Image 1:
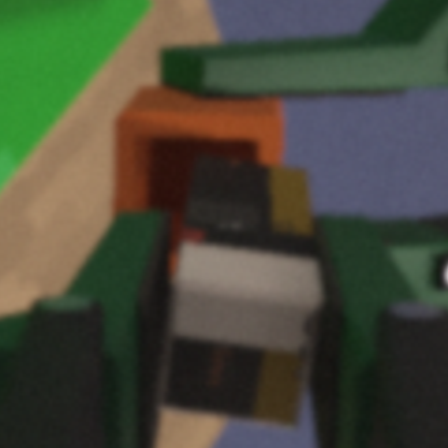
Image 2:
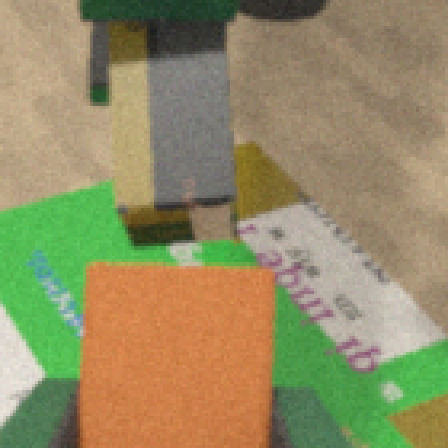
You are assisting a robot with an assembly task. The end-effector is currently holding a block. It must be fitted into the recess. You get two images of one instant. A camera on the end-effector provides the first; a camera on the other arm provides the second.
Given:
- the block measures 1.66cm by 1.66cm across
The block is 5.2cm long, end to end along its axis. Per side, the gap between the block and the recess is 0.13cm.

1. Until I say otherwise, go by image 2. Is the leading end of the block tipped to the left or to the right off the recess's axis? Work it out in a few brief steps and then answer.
Leading end at [179, 227]
30 mm back along its center line: [170, 37]
If it were straight, that would be at [189, 37]
The difference has a component of 18.8 px to the left
At about 6.67 px/mm, that's 18.8 / 6.67 = 2.8 mm
Its rear end leans asin(2.8 / 30) = 5° that way, so its leading end points to the right
=> right
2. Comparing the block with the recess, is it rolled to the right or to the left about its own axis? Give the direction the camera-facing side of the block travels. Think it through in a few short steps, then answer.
Across its leading end, its midline runs from [129, 232] to [231, 222]
Matched to the recess, that would run from [129, 231] to [231, 224]
So it's rolled about 6° to the left
=> left
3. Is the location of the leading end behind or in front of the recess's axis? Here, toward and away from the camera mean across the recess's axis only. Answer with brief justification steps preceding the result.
Image 2: leading end at [179, 227], recess at [179, 293]
Image 1: leading end at [243, 212], recess at [196, 197]
Let g be the gap along the axis, d the offset away from image 2's camera, and s the offset to the right in image 2
s ≈ -0.4 mm
In image 2 it looks 9.5 mm out along the axis: 0.96 g - 0.29 d = 9.5
In image 1 it looks 7.6 mm across the axis (right is positive): -0.98 d - 0.2 s = 7.6
Solving: g = 7.6 mm, d = -7.7 mm
=> in front
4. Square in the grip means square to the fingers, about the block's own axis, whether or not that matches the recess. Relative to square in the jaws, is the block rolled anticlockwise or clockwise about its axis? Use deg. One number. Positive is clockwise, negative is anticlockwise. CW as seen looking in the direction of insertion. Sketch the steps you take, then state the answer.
Across its leading end, its midline runs from [129, 232] to [231, 222]
Square in the fingers, that would run from [129, 230] to [231, 224]
So it's rolled about 7° clockwise
=> 7
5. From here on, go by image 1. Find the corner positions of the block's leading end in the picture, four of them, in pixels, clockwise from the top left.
[201, 158], [300, 172], [284, 263], [189, 250]
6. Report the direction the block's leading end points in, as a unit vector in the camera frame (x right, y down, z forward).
[0.10, -0.37, 0.92]
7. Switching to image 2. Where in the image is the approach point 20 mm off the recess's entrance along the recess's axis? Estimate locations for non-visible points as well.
[185, 168]
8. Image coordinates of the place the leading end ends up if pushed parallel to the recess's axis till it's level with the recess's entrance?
[177, 277]
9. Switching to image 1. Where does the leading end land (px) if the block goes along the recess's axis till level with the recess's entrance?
[244, 201]
